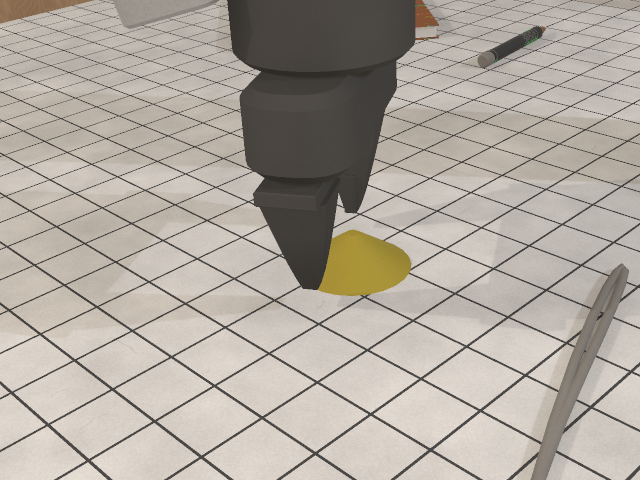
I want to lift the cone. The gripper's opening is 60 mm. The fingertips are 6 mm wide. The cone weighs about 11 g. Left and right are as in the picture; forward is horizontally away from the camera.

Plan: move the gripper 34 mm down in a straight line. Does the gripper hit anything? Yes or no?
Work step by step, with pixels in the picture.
Path of the gripper's tip: (334, 244) to (337, 309)
Height above the table: 9 mm to -25 mm
After 10 mm, a finger hits the table at (357, 230).
Answer: Yes
